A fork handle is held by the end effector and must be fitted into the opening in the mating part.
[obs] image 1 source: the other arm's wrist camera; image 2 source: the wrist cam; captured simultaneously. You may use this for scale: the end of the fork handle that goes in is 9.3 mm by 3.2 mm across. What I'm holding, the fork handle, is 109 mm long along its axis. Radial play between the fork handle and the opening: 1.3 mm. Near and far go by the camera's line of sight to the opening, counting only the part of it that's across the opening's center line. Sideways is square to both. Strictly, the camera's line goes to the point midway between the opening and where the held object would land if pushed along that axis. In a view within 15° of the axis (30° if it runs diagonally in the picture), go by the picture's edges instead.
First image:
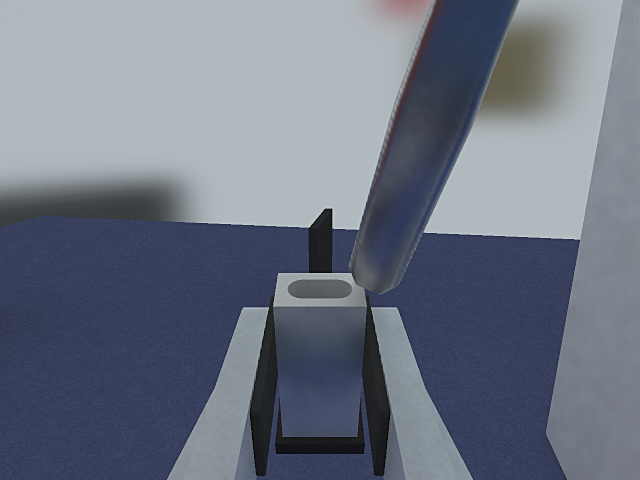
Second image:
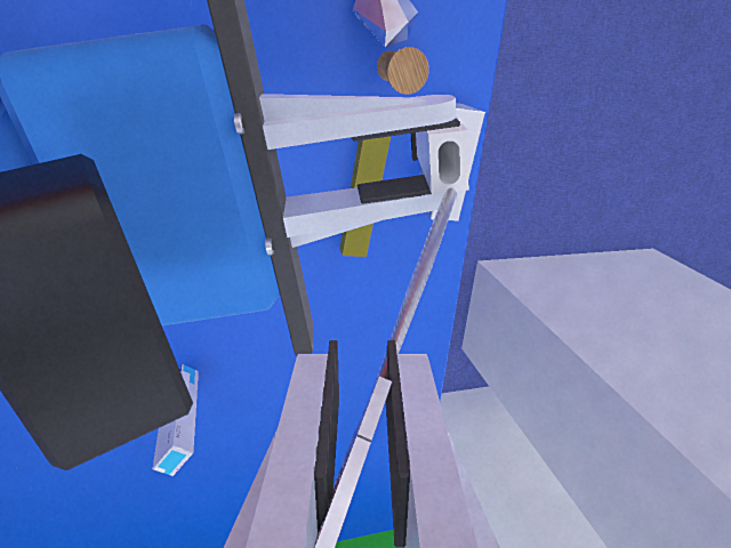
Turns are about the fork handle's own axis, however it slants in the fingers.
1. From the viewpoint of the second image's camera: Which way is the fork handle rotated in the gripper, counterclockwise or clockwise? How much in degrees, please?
14° clockwise

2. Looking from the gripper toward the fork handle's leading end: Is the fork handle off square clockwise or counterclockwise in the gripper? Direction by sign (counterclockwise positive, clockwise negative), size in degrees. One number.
-14

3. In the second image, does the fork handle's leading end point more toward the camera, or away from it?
away
